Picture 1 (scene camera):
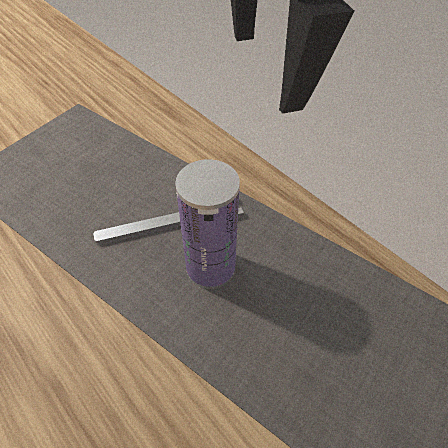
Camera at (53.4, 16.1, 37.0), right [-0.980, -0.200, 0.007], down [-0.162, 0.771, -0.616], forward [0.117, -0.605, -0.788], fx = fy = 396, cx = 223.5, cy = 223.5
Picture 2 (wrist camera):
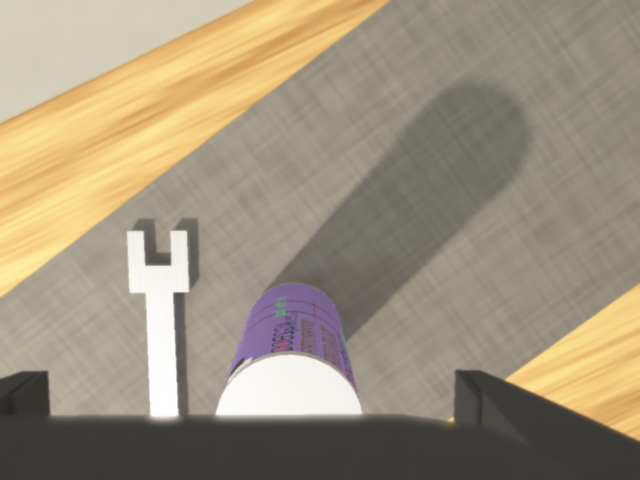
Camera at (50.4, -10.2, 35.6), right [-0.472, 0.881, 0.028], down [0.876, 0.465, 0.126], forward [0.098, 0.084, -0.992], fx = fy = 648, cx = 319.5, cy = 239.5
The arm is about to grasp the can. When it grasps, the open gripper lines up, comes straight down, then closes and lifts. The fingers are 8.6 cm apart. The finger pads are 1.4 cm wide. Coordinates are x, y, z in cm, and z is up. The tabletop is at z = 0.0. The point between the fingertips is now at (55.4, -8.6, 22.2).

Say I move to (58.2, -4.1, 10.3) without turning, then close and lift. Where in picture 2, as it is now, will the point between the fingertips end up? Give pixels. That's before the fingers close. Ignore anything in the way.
(342, 398)

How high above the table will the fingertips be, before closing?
10.3 cm

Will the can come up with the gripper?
No.
